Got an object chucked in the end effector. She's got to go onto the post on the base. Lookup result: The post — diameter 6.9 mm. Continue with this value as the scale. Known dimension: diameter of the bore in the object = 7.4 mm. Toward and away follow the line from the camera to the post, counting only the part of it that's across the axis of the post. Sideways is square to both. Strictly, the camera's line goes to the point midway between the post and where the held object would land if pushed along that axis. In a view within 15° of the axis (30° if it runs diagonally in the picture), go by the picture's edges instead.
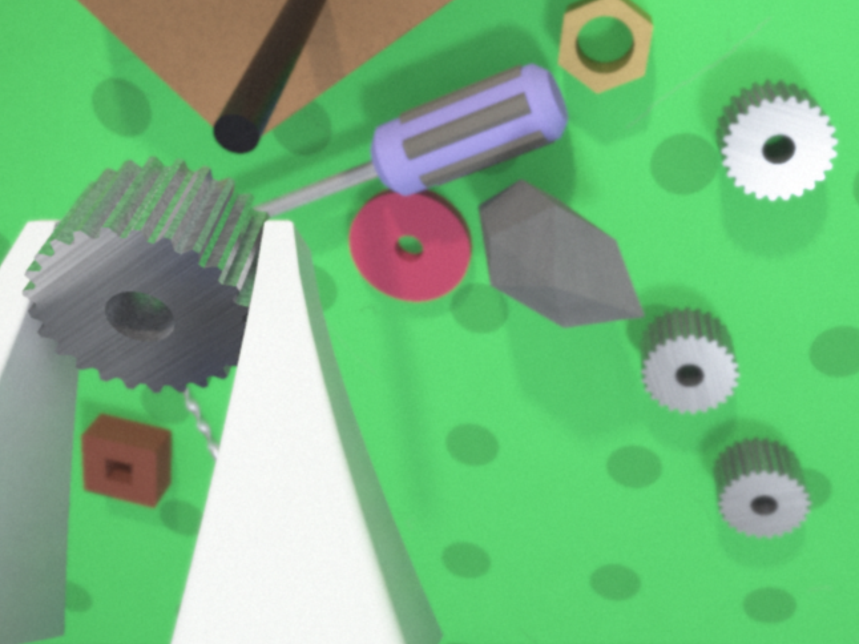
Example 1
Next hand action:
It's lined up and straight, so slide it straight on.
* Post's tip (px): (236, 134)
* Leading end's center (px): (180, 241)
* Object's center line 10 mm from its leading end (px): (151, 295)
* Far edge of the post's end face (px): (227, 151)
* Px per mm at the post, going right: 7.1
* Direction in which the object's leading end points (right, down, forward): [0.00, -0.57, 0.82]
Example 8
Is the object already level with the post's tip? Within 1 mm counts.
No
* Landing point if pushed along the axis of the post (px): (236, 135)
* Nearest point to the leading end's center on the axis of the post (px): (180, 239)
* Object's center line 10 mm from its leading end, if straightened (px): (151, 295)
